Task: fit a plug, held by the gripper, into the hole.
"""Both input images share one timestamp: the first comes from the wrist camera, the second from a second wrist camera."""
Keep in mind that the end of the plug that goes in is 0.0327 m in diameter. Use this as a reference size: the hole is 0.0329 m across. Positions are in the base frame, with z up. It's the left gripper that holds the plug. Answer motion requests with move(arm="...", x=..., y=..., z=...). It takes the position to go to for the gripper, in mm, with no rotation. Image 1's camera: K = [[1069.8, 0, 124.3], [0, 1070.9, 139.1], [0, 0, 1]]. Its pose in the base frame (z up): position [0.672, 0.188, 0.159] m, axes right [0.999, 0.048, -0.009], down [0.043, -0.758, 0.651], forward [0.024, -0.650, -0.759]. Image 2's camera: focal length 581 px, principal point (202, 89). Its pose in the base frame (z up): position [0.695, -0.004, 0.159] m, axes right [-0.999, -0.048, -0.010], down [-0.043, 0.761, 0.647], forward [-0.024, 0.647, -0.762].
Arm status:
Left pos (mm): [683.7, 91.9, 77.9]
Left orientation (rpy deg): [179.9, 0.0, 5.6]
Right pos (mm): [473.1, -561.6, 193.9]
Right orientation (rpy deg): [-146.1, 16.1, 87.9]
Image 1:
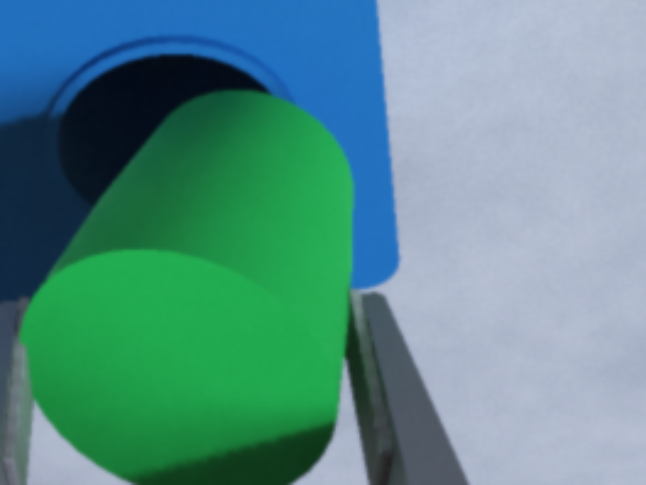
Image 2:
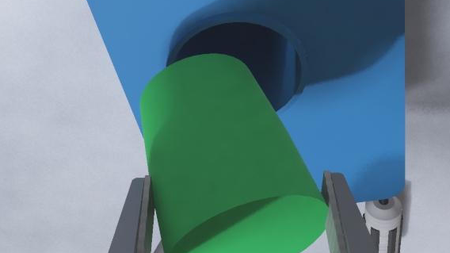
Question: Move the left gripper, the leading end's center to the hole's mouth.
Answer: move(arm="left", x=673.7, y=91.3, z=70.4)
